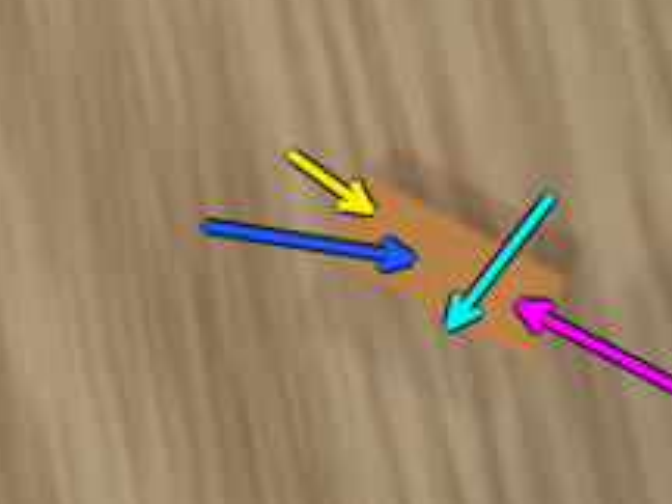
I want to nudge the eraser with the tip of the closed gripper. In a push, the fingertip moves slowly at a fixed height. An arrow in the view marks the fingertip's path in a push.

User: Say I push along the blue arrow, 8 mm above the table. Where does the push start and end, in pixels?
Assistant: From [207, 226] to [409, 258]

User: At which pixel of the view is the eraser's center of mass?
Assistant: [446, 266]

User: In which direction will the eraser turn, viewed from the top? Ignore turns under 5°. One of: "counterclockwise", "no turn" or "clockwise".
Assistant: no turn
